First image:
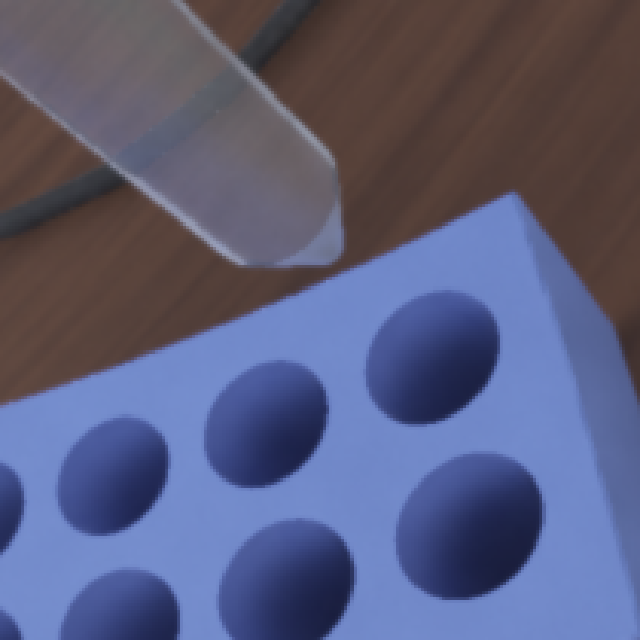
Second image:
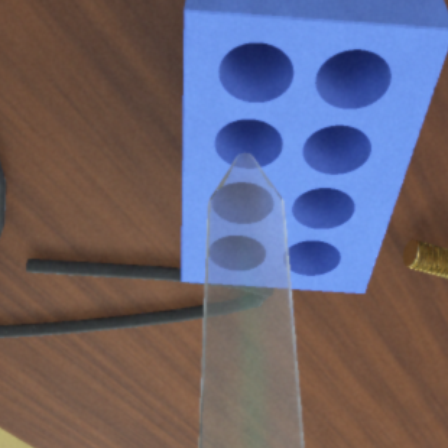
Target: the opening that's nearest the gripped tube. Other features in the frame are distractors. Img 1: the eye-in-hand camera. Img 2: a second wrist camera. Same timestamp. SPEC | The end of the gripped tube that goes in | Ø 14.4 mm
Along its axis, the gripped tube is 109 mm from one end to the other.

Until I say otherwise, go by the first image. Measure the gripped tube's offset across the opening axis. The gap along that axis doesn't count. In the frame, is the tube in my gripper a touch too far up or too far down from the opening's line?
up
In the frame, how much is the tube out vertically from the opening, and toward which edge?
0.9 mm, toward the top edge
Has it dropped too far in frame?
No
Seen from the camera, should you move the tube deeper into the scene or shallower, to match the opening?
Shallower
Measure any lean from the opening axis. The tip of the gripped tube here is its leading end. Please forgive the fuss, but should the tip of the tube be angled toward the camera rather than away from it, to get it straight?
Yes
